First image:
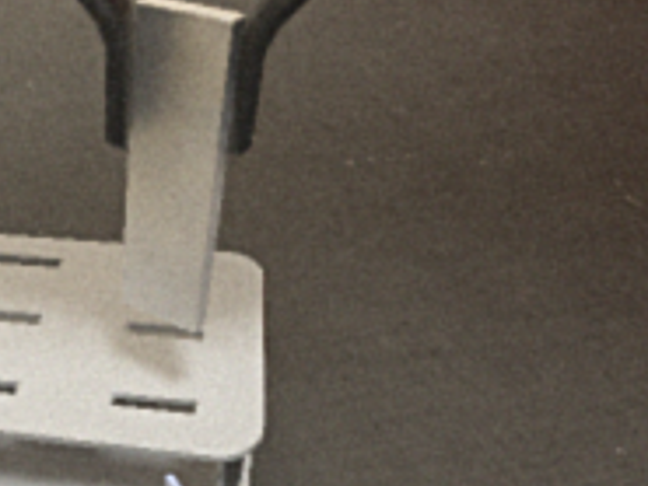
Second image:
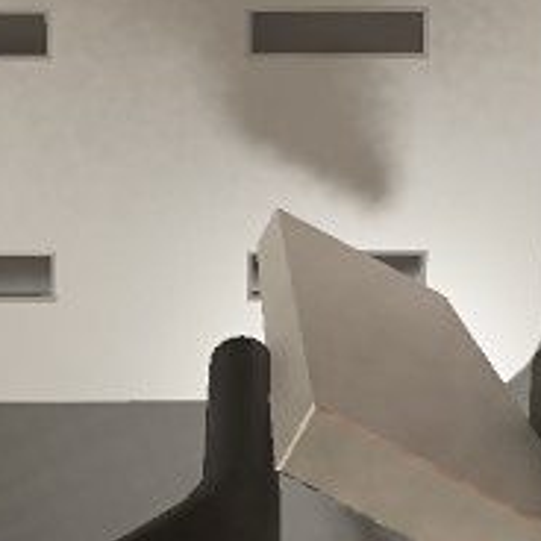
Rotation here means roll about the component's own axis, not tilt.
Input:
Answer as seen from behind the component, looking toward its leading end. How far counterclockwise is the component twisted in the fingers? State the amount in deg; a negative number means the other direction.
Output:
-28
